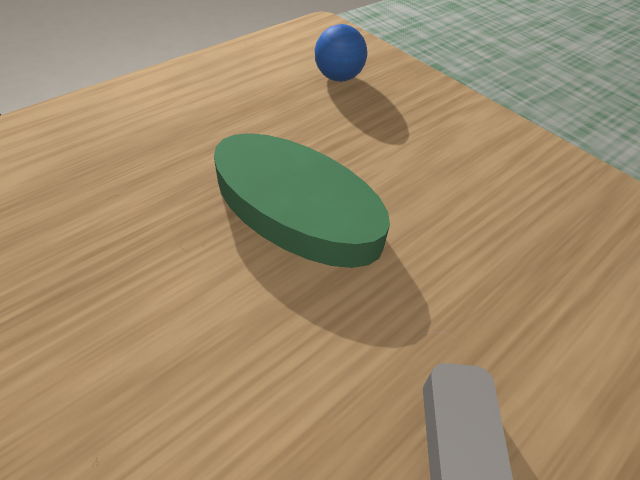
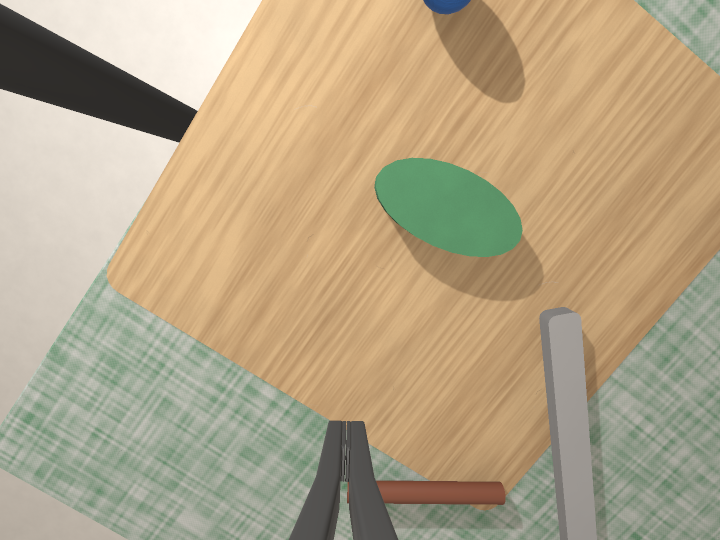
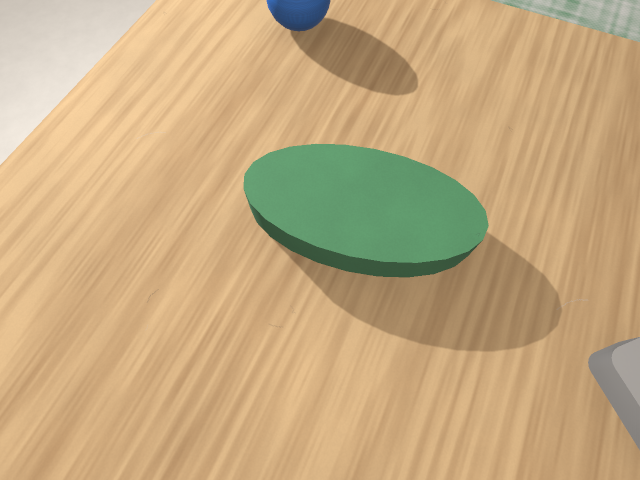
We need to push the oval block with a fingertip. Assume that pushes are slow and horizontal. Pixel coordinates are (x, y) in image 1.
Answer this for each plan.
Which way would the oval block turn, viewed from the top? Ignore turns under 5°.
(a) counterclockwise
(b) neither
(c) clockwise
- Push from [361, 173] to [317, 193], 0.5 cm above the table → b
